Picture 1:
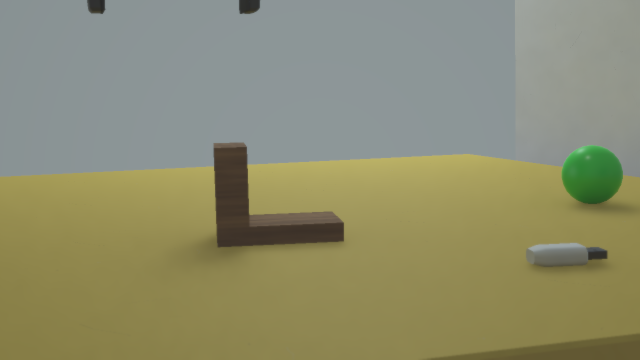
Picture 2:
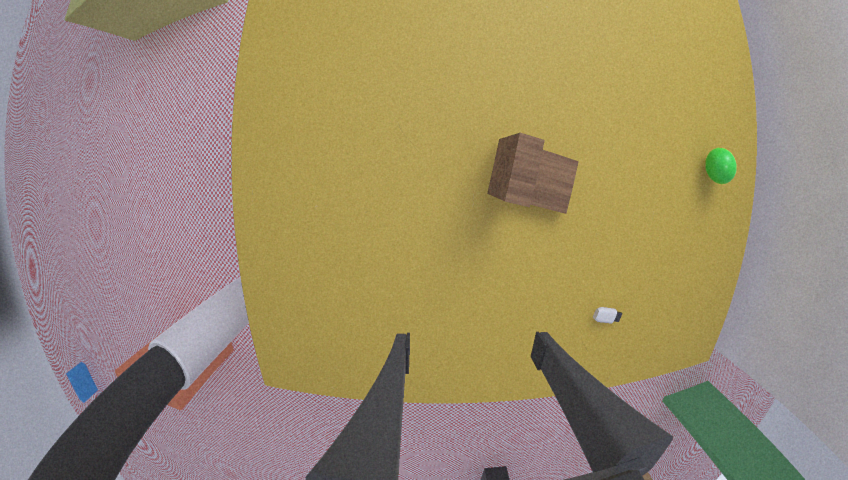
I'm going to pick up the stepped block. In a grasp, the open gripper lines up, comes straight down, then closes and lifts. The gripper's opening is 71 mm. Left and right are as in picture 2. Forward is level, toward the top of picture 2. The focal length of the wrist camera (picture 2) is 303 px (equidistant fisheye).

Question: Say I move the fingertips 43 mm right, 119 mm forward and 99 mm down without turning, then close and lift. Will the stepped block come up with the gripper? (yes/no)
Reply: yes

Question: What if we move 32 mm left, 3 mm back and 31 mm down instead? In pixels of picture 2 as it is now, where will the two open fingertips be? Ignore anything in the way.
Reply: (362, 321) and (470, 324)

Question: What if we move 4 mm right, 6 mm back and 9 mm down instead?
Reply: (417, 346) and (532, 344)
